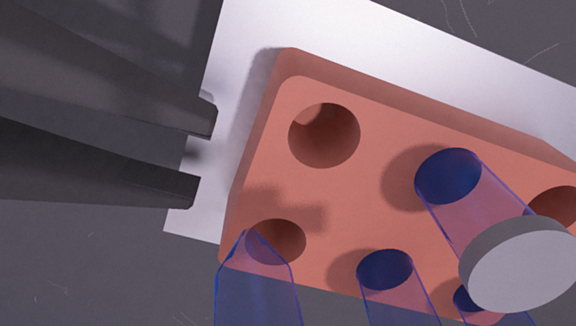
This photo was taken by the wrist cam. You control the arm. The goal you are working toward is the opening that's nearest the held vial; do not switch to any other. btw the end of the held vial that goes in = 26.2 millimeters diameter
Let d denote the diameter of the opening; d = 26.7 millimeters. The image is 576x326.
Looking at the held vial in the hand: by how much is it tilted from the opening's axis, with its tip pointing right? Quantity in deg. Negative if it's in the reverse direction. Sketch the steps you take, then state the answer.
Tip at [249, 234]
30 mm back along its center line: [255, 295]
If it were straight, that would be at [244, 296]
The difference has a component of 10.6 px right
At about 3.12 px/mm, that's 10.6 / 3.12 = 3.4 mm
Its rear end leans asin(3.4 / 30) = 7° that way, so its tip points left
Answer: -7

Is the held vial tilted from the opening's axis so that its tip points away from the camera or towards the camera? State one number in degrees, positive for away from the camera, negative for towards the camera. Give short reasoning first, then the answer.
Tip at [249, 234]
30 mm back along its center line: [255, 295]
If it were straight, that would be at [244, 296]
The difference has a component of 0.8 px towards the camera
At about 2.14 px/mm, that's 0.8 / 2.14 = 0.4 mm
Its rear end leans asin(0.4 / 30) = 1° that way, so its tip points away from the camera
Answer: +1

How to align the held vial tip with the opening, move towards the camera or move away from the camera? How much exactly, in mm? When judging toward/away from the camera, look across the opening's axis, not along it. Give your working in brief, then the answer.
Tip at [249, 234], opening at [275, 242]
Gap along the axis ≈ 8.1 mm
Pushed straight in, it lands at [250, 221]
Its miss has a component of 21.2 px towards the camera
Scale that way ≈ 1.84 px/mm
Offset = 21.2 / 1.84 = 11.5 mm
Answer: 11.5 mm away
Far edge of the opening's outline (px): [274, 265]
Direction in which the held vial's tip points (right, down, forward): [-0.16, -0.48, 0.86]
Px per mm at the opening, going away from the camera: 1.8
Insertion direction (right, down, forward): [-0.04, -0.49, 0.87]
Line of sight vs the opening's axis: 42°
